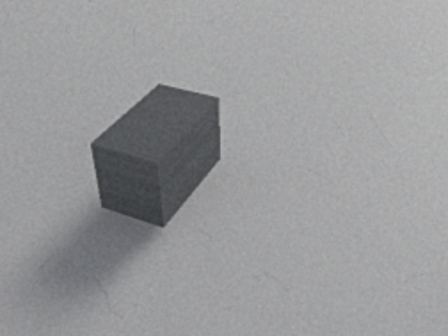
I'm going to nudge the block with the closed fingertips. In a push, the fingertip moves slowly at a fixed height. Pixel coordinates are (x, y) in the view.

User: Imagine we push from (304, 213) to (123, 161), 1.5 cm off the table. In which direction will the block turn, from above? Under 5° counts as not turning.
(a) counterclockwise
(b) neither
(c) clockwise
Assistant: c

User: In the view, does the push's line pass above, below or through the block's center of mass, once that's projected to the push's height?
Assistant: Below it

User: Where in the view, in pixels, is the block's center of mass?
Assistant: (161, 151)

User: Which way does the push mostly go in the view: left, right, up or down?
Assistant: left
